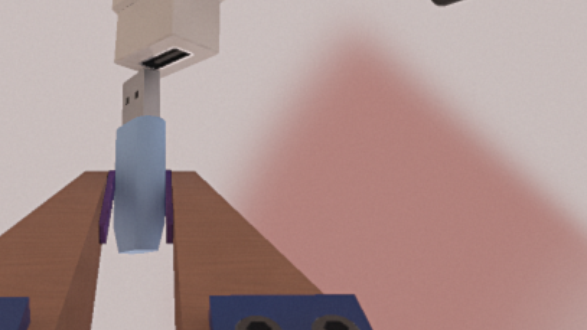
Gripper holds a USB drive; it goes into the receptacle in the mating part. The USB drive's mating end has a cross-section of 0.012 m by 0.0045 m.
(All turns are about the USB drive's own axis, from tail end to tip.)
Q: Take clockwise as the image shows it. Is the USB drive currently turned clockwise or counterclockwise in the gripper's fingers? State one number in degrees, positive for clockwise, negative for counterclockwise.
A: 27
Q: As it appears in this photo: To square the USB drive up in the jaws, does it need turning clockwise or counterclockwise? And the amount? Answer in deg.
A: 27 degrees counterclockwise
